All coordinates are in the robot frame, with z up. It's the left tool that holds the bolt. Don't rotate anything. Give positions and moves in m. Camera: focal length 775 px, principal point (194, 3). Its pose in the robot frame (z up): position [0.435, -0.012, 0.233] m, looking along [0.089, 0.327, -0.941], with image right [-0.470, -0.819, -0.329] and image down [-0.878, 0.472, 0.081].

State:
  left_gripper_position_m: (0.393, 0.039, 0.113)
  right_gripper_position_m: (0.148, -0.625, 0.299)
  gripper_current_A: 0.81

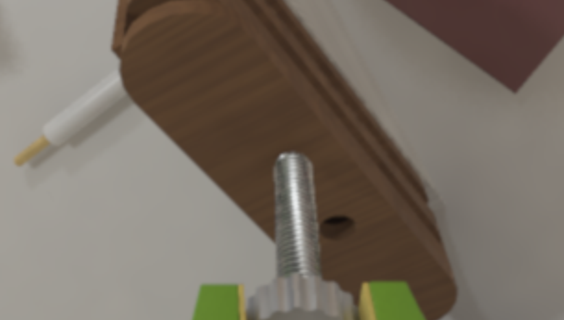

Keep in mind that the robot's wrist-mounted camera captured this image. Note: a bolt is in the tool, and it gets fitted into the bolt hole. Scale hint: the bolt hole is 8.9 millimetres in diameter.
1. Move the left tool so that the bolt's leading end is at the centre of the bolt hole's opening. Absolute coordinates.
(0.373, 0.043, 0.095)
